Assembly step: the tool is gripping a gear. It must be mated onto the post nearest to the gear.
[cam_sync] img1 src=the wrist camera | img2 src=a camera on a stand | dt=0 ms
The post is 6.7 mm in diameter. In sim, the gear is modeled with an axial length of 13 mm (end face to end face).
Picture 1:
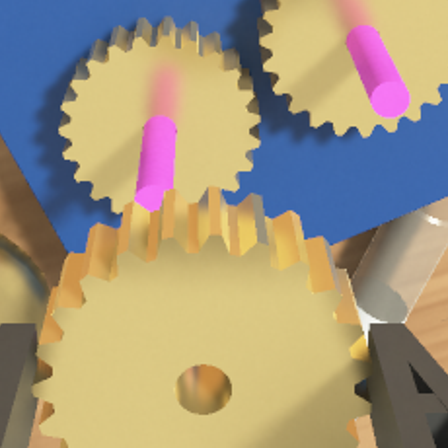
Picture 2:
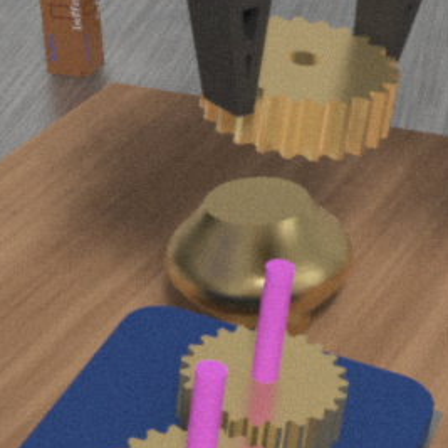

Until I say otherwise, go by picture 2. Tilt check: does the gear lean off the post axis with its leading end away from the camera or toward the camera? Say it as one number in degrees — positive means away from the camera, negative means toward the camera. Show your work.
Leading end at (295, 112)
10 mm back along its center line: (301, 70)
If it were straight, that would be at (301, 70)
The difference has a component of 0.4 px toward the camera
At about 1.99 px/mm, that's 0.4 / 1.99 = 0.2 mm
Its rear end leans asin(0.2 / 10) = 1° that way, so its leading end points away from the camera
Final answer: 1

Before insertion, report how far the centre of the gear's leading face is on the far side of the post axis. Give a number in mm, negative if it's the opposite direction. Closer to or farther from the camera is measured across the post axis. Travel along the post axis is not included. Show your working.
Picture 2: leading end at (295, 112), post at (280, 267)
Picture 1: leading end at (202, 329), post at (153, 202)
Let g be the gap along the axis, d the offset away from picture 2's camera, and s the offset to the right in picture 2
s ≈ -1.7 mm
In picture 2 it looks 33.2 mm out along the axis: 0.85 g + 0.53 d = 33.2
In picture 1 it looks 8.1 mm across the axis (right is positive): -0.7 d - 0.71 s = 8.1
Solving: g = 45.2 mm, d = -9.8 mm
Final answer: -9.8

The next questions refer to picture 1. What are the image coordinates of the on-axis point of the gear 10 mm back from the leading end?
(203, 375)

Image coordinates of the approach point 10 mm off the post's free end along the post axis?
(150, 230)

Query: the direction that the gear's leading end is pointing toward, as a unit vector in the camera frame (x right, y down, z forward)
[-0.01, -0.25, 0.97]

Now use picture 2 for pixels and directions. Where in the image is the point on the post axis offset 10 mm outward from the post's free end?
(285, 230)

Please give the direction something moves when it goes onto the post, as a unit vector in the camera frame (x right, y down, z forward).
[-0.14, 0.87, 0.48]

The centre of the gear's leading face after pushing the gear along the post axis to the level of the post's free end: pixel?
(269, 288)

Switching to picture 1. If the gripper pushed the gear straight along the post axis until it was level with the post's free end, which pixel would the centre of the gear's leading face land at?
(202, 176)
